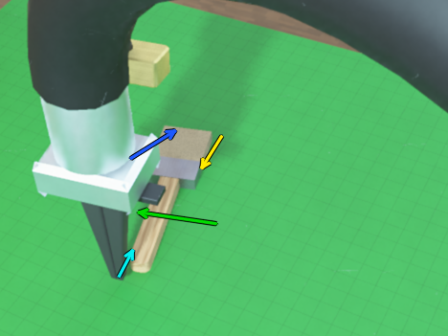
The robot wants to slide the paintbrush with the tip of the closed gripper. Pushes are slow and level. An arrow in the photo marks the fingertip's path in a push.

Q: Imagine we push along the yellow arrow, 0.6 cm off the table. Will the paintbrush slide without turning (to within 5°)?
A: Yes.
